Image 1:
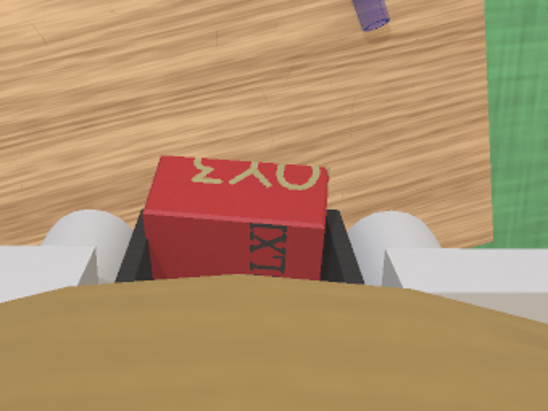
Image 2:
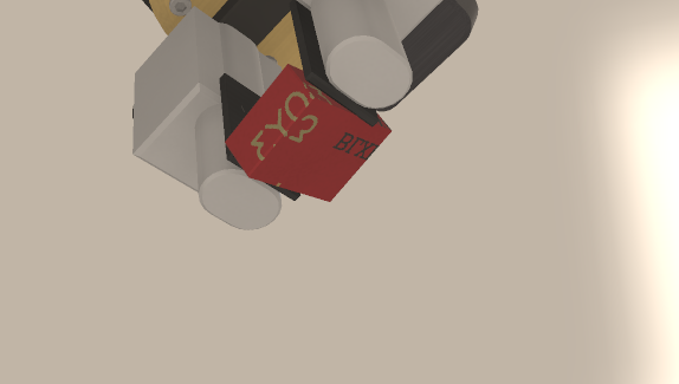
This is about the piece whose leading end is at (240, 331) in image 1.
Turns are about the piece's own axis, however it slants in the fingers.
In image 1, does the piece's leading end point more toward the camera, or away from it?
Away
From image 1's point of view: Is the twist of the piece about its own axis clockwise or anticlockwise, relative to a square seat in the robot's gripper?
Clockwise
